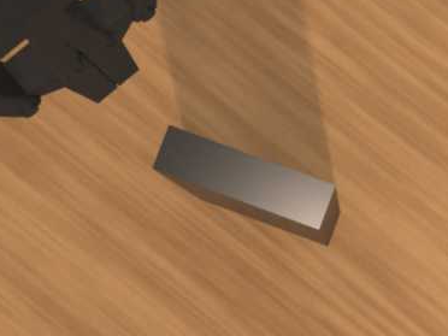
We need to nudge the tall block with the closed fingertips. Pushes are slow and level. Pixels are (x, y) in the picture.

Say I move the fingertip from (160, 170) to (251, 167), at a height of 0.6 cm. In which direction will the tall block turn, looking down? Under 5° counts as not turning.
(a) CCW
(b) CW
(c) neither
b

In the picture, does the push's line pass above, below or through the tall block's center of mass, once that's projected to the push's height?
Above it

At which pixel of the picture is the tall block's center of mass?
(258, 193)

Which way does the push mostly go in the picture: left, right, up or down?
right
